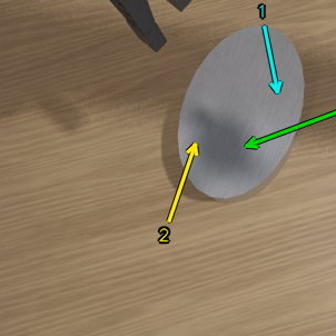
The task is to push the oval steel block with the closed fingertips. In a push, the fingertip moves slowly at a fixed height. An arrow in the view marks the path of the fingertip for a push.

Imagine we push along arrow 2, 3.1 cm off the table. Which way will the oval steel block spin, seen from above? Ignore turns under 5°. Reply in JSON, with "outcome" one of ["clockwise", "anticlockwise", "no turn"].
{"outcome": "clockwise"}

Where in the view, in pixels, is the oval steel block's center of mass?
(244, 117)

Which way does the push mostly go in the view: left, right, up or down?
up
